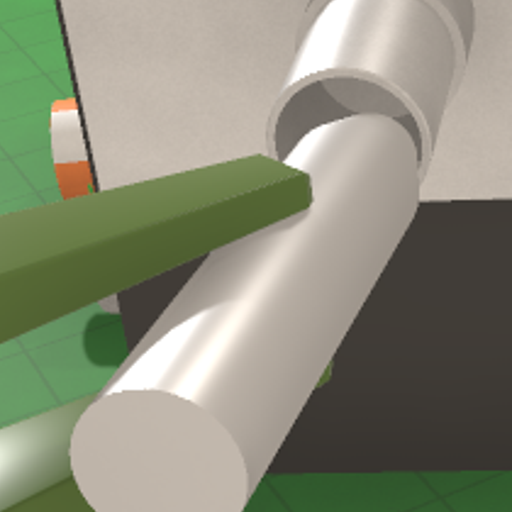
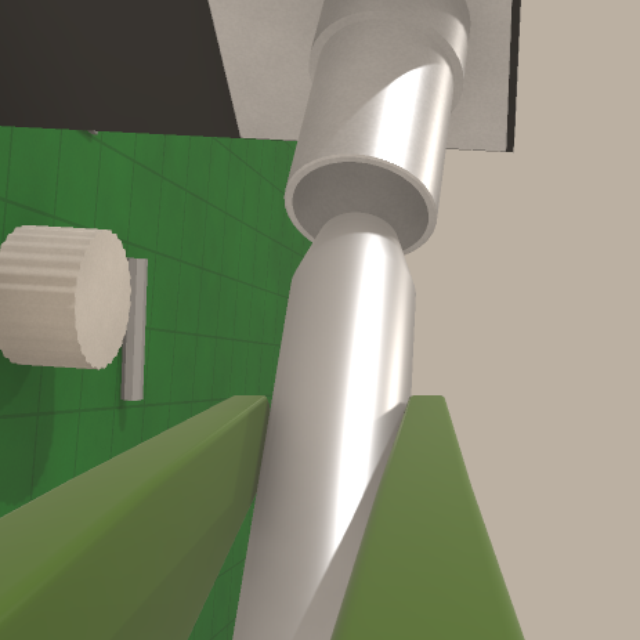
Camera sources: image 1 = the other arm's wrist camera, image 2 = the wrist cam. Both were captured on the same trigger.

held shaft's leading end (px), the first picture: [373, 154]
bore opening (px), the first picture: [348, 145]
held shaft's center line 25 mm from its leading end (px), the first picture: [334, 212]
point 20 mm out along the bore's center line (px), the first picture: [329, 197]
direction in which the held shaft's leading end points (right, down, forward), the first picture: [0.18, -0.42, 0.89]
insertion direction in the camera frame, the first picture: [0.07, -0.49, 0.87]
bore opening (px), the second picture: [360, 211]
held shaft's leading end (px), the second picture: [358, 242]
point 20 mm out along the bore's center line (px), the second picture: [345, 292]
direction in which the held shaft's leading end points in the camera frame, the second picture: [0.00, -0.73, 0.69]
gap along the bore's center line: 3.6 mm
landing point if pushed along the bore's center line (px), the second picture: [361, 229]
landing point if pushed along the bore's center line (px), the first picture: [376, 145]

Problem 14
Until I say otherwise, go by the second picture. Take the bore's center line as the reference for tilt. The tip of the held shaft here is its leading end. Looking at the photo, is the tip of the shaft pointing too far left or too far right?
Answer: It's pointing too far left.

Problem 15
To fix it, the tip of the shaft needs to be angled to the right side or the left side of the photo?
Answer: It needs to be angled to the right side.

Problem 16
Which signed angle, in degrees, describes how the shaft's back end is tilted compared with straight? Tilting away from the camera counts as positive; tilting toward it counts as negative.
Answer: -7°

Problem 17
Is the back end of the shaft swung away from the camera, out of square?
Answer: No

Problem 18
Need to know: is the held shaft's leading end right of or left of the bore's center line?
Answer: right

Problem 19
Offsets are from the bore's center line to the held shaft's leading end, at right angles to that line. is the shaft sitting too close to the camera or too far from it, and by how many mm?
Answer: too far from the camera, 5.0 mm

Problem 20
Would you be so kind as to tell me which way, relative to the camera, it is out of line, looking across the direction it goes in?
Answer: Away from the camera

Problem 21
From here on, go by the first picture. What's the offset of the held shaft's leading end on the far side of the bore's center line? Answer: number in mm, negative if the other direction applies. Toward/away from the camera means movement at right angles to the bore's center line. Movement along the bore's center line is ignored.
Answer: -1.7

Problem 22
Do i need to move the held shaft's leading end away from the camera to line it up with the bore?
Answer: yes

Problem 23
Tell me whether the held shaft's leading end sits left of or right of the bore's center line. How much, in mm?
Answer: right, 4.8 mm
